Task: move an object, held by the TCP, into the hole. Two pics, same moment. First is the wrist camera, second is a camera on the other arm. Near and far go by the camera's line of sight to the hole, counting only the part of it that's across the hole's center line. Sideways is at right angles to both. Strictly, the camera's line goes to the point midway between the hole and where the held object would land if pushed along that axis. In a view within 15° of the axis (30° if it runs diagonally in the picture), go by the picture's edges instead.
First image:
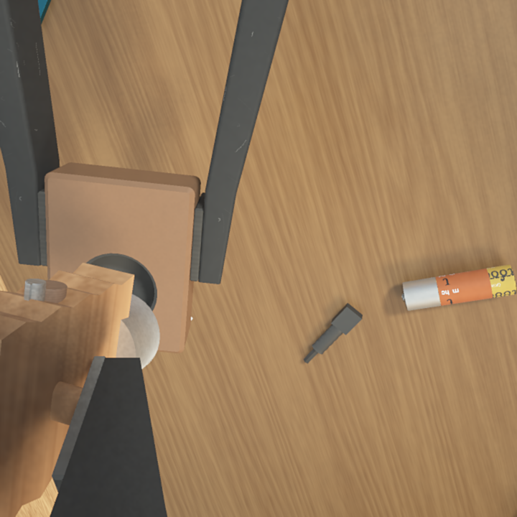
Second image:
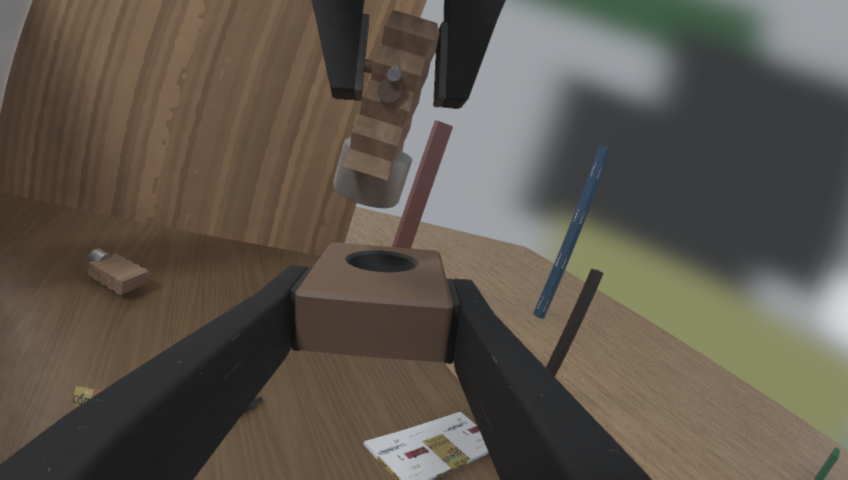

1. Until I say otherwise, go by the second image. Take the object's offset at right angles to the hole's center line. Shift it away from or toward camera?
Toward
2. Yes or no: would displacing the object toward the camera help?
Yes
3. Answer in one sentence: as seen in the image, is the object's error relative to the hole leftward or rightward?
Its error is leftward.
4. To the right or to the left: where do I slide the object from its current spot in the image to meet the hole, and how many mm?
To the right, 6 mm
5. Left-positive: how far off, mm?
6 mm
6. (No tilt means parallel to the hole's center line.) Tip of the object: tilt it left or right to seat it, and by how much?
Right by 12.2°
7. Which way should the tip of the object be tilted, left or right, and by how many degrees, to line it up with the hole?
Right, 12.2 degrees
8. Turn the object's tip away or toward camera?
toward
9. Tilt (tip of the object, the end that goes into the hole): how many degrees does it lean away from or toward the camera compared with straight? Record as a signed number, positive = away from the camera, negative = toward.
10.1°
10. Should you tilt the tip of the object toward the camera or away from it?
toward
